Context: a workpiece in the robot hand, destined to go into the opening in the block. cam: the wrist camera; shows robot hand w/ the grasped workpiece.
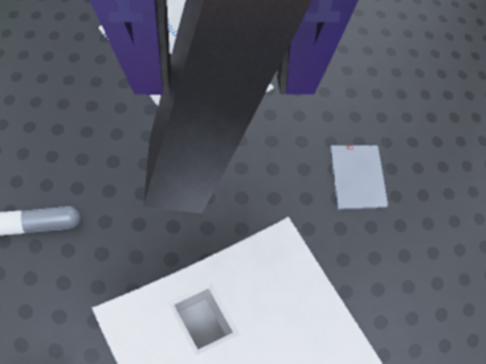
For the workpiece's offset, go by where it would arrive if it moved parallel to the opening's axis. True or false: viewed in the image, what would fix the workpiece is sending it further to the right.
True

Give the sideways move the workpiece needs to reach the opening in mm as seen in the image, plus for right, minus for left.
+8.4 mm

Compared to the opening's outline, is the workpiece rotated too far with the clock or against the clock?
with

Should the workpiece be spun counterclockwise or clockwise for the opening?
Counterclockwise

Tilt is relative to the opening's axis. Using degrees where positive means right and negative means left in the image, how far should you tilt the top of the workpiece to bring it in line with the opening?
-11°

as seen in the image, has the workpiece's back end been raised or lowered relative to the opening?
it's been raised.

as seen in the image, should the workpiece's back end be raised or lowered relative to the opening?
it should be lowered.

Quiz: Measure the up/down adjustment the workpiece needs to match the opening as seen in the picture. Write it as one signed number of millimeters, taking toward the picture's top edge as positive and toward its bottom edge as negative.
-21.3 mm
